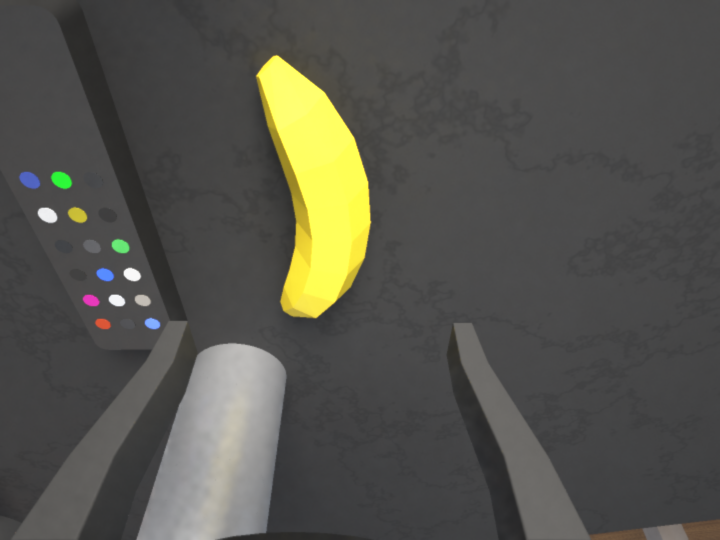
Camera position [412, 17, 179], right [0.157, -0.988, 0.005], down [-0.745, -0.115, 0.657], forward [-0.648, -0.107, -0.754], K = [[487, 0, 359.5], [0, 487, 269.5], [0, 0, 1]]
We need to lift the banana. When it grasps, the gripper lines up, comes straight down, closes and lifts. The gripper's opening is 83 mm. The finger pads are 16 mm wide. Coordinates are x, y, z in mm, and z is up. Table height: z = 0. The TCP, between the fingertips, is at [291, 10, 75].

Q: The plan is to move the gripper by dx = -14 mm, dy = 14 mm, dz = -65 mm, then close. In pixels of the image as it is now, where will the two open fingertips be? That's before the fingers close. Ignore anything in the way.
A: [199, 243] and [387, 245]

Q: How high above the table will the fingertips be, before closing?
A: 10 mm

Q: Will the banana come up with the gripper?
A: Yes.
